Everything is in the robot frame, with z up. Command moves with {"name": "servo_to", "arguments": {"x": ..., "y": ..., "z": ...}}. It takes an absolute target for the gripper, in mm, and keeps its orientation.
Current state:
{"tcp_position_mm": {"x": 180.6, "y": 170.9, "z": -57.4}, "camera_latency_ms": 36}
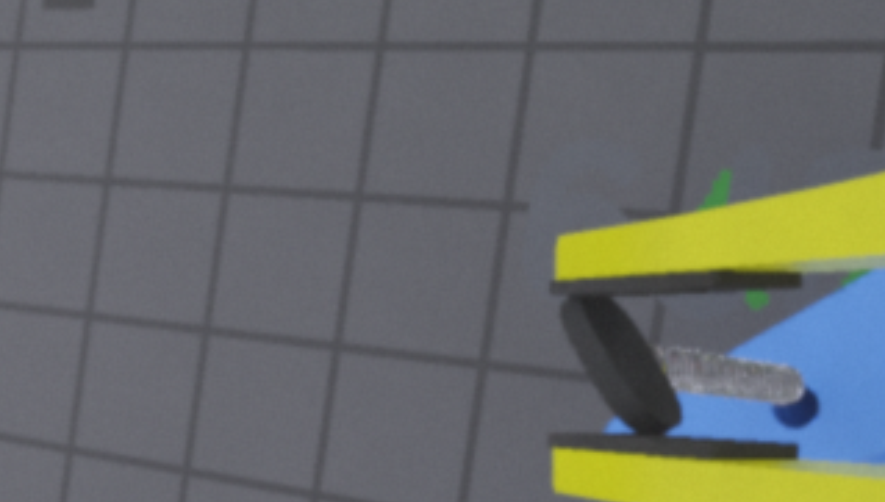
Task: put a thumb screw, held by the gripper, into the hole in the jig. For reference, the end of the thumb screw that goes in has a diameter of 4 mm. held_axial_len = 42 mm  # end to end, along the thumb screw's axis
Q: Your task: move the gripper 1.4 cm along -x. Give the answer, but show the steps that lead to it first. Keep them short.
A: Now at {"x": 180.6, "y": 170.9, "z": -57.4}
Move by {"x": -14.0, "y": 0.0, "z": 0.0}
x: 180.6 - 14.0 = 166.6
y: 170.9 + 0.0 = 170.9
z: -57.4 + 0.0 = -57.4
So: {"name": "servo_to", "arguments": {"x": 166.6, "y": 170.9, "z": -57.4}}
